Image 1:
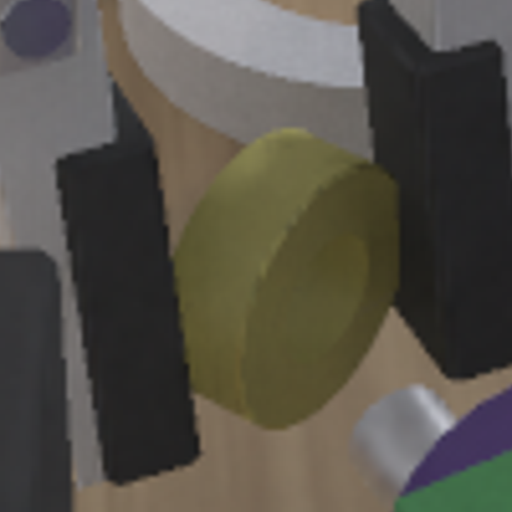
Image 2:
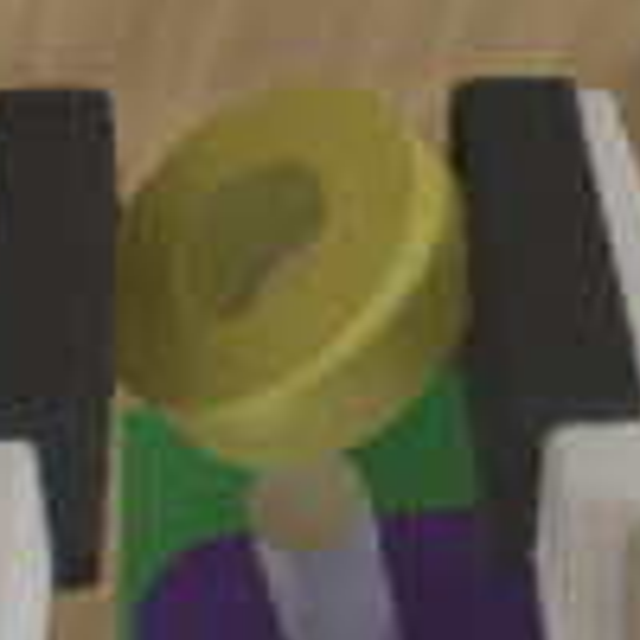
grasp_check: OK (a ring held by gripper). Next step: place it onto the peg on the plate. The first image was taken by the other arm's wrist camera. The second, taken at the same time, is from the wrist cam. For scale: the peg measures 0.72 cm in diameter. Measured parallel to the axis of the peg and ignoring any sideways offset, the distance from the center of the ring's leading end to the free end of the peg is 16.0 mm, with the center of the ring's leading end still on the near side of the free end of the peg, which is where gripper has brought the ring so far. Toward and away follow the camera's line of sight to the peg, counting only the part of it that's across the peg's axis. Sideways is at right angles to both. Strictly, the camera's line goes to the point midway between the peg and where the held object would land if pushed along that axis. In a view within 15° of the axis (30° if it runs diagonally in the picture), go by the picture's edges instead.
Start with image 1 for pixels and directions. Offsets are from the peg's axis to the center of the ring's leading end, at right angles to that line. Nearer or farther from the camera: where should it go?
nearer

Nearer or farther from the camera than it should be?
farther

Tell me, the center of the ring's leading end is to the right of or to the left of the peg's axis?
Right

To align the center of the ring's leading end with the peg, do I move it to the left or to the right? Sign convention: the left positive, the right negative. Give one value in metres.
0.0018

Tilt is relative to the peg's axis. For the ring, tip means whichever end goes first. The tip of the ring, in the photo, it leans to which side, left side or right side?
right

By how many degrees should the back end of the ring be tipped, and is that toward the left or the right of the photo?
22°, toward the right.
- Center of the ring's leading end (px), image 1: (326, 298)
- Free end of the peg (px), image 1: (396, 431)
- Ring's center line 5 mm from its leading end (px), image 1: (271, 270)
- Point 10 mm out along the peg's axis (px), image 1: (325, 339)
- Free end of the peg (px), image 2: (306, 502)
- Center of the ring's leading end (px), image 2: (322, 306)
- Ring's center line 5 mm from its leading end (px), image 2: (270, 259)
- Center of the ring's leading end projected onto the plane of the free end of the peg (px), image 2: (357, 460)
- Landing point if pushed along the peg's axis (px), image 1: (439, 442)
